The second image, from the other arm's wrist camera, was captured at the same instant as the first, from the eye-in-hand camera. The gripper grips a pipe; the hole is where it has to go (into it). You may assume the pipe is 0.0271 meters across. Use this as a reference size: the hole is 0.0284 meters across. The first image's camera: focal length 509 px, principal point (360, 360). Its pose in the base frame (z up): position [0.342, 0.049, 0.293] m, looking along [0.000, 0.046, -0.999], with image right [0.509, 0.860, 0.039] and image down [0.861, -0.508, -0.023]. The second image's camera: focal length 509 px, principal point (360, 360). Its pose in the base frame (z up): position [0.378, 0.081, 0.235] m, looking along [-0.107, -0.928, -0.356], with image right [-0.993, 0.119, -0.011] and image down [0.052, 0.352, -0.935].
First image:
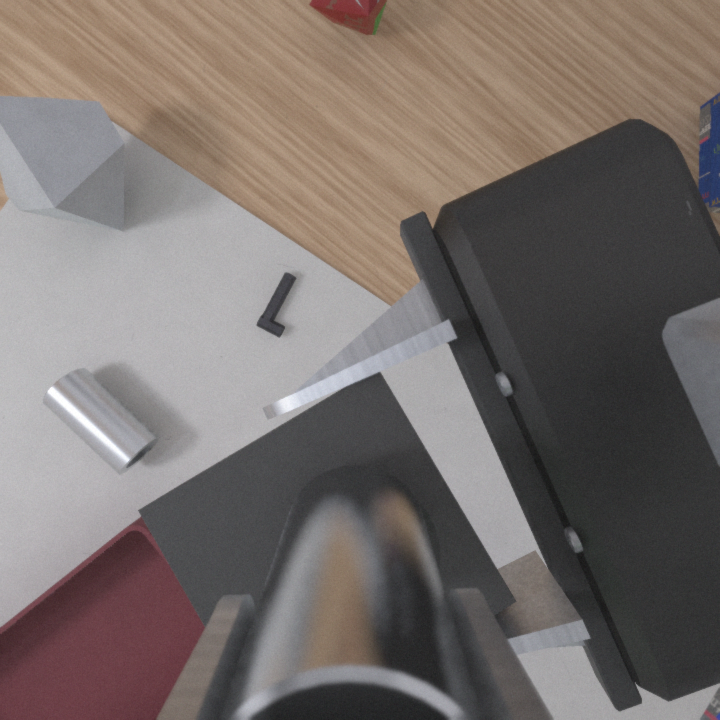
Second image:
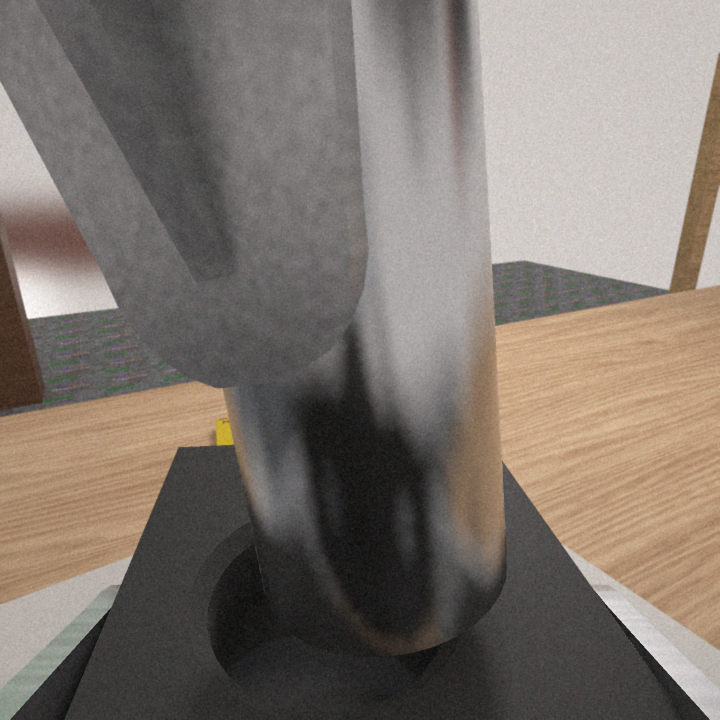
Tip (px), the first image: (355, 532)
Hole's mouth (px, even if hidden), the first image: (361, 556)
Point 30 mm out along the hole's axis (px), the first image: (367, 625)
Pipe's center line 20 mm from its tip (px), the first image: (354, 589)
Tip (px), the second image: (383, 557)
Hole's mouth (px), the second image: (328, 583)
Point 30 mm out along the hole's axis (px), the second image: (326, 345)
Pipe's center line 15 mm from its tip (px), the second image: (367, 436)
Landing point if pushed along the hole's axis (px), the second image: (382, 592)
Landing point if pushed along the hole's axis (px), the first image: (355, 524)
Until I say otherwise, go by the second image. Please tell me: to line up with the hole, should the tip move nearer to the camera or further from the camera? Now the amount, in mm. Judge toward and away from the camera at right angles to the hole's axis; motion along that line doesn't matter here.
1.4 mm further
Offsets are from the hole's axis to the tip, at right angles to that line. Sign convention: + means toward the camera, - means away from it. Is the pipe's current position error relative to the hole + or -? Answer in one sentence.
The error is +.
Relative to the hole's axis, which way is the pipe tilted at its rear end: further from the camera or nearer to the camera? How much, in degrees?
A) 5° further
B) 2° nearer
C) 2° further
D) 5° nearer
A
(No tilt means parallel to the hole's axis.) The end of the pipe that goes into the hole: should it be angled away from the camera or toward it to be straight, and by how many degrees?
Away from the camera, 5°
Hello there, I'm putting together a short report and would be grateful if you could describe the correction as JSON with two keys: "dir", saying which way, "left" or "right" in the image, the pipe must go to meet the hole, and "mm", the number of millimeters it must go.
{"dir": "left", "mm": 6.3}
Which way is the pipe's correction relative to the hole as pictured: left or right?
Left
